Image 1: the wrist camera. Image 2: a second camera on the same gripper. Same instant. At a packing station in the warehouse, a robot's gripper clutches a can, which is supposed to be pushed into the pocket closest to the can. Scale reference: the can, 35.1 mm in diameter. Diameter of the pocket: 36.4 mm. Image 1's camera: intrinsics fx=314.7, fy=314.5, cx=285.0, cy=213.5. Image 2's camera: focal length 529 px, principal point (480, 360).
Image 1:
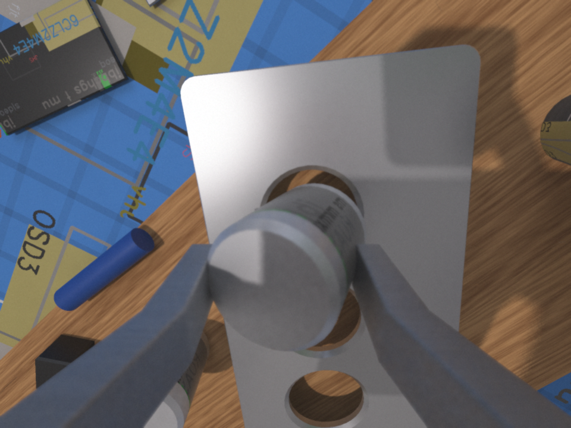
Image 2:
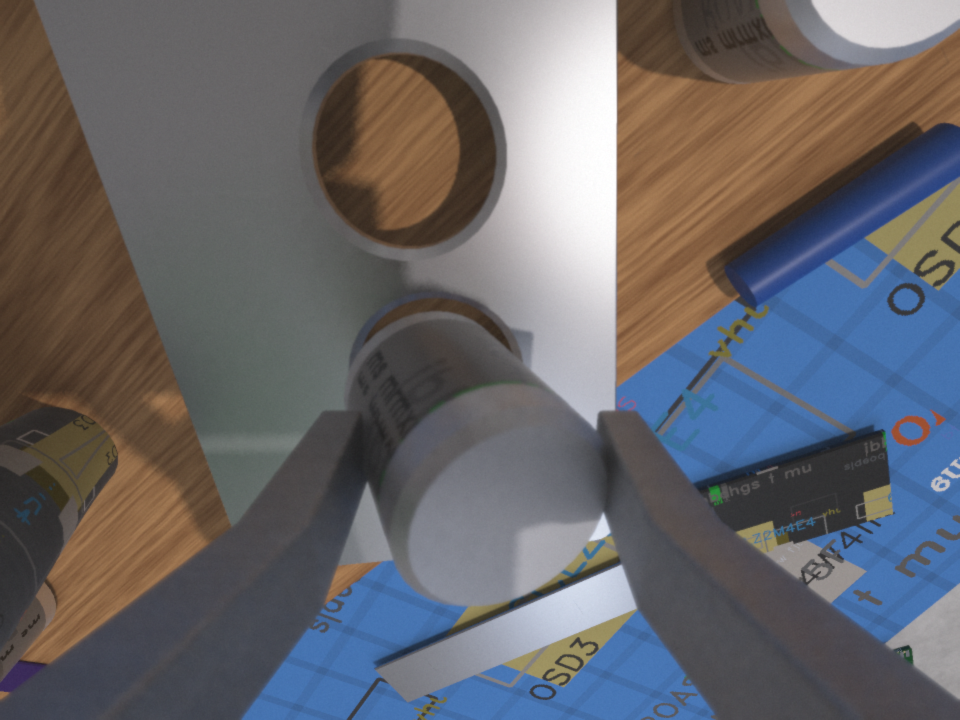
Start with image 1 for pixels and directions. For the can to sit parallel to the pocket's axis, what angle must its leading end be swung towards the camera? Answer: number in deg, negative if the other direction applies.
+4.7
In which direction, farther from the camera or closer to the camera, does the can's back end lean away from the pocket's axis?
Closer
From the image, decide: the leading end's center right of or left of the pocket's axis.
Right
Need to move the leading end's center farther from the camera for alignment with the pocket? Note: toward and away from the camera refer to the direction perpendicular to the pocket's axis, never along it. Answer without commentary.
No
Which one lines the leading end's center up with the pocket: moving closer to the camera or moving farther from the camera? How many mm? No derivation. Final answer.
Closer, 2.1 mm
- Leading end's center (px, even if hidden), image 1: (317, 230)
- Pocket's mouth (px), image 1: (311, 217)
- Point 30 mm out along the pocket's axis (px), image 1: (316, 250)
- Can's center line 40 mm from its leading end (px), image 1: (272, 283)
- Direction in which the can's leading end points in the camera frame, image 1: [0.37, -0.28, 0.89]
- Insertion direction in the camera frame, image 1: [0.03, -0.31, 0.95]
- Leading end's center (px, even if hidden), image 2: (426, 386)
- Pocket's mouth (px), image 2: (436, 375)
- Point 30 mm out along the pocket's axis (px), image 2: (428, 448)
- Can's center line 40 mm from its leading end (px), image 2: (501, 501)
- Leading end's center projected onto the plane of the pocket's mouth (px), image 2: (428, 368)
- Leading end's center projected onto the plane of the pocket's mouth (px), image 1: (315, 221)
